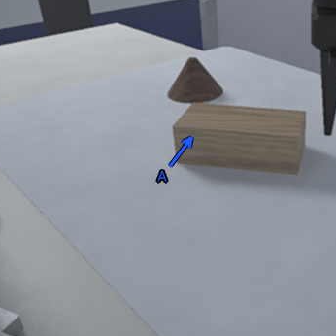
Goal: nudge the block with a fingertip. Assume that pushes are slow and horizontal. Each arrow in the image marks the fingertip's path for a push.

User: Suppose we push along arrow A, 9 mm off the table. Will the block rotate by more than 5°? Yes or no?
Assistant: Yes
